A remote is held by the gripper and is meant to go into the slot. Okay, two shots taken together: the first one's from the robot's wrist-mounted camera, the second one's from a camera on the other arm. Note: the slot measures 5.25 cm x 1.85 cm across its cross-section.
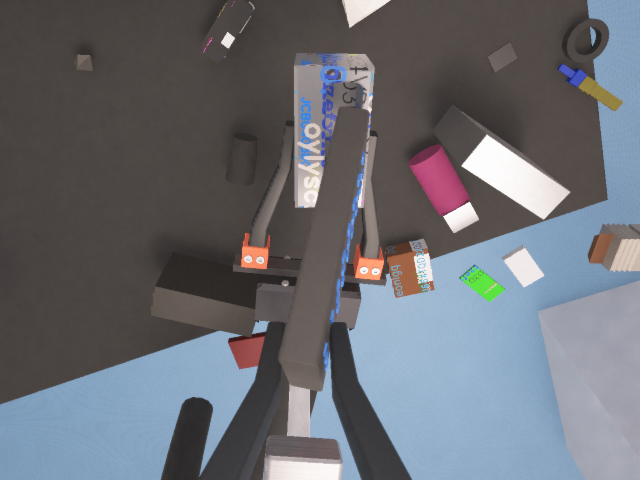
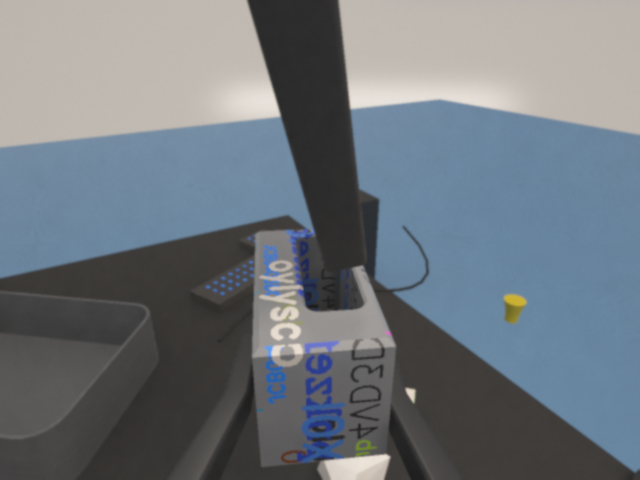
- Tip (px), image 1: [352, 143]
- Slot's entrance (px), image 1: [343, 135]
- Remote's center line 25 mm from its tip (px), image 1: [343, 186]
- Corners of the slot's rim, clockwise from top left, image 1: [326, 82], [364, 83], [357, 182], [323, 181]
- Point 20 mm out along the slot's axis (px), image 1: [345, 147]
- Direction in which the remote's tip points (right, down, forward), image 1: [0.20, -0.86, 0.46]
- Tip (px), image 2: [333, 208]
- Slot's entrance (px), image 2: [325, 266]
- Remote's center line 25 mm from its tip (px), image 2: [324, 160]
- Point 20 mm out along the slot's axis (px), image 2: [326, 214]
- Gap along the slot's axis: 21 mm
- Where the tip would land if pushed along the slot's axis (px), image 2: [333, 262]
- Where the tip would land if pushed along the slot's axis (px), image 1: [349, 130]
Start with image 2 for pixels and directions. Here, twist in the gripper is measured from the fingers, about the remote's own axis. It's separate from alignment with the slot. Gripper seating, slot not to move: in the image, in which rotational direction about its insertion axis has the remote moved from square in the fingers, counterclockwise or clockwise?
Counterclockwise
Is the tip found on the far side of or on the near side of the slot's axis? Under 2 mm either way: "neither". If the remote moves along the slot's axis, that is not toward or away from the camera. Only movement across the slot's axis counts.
Far side
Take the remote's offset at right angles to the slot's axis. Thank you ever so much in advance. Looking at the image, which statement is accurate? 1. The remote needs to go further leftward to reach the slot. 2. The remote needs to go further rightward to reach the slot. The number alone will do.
1
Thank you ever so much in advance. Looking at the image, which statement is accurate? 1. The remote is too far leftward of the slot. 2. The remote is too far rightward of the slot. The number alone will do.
2
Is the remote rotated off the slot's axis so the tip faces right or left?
Right
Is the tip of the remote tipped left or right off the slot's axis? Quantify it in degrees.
7° right
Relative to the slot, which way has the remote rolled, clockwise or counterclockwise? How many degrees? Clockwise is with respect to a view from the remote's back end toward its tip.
0°
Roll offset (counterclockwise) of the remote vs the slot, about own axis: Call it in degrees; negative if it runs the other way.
0
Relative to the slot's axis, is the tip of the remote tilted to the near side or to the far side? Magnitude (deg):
33° to the far side
